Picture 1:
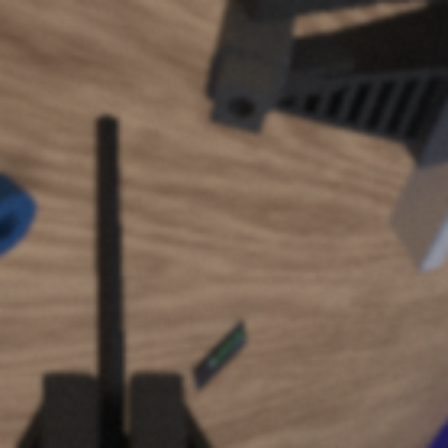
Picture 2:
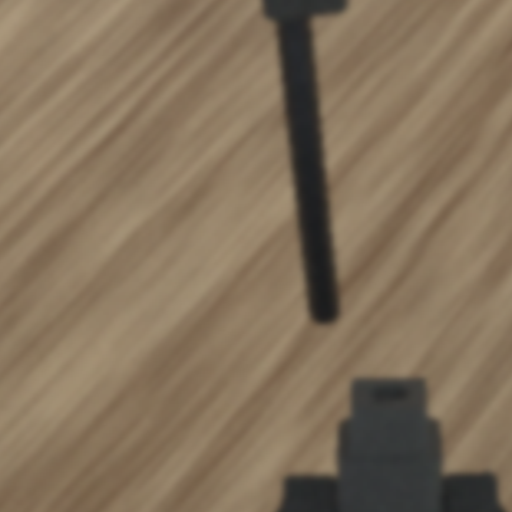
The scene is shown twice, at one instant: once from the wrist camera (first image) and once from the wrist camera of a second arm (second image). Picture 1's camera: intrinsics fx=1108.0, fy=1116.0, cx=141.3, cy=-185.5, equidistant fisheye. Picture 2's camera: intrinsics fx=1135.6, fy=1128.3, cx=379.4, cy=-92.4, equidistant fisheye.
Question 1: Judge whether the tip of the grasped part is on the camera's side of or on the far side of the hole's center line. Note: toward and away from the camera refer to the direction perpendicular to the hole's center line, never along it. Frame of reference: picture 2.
Far side
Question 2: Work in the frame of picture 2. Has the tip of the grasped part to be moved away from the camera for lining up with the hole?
No
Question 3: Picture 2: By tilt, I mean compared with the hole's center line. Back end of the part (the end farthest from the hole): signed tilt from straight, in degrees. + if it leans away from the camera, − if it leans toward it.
-14°
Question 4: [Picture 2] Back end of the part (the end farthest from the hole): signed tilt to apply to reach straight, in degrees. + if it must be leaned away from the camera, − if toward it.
14°
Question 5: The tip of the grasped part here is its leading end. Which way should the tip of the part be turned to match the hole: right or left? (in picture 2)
Left
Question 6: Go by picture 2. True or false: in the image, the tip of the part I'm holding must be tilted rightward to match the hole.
False
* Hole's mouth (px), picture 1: [240, 108]
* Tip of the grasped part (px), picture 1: [106, 121]
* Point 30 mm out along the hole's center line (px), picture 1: [202, 289]
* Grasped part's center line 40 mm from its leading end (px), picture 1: [111, 388]
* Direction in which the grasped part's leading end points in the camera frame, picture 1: [-0.04, -0.55, 0.83]
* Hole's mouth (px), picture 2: [388, 392]
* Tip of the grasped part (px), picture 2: [325, 317]
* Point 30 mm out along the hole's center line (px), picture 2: [384, 108]
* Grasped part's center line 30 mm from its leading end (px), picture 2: [300, 85]
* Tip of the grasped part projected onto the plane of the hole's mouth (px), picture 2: [325, 328]
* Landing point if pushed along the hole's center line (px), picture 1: [109, 114]
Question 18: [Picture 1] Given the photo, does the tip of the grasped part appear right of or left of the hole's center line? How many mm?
Left, 16.6 mm
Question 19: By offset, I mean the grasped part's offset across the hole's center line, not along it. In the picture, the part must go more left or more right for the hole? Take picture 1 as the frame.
More right
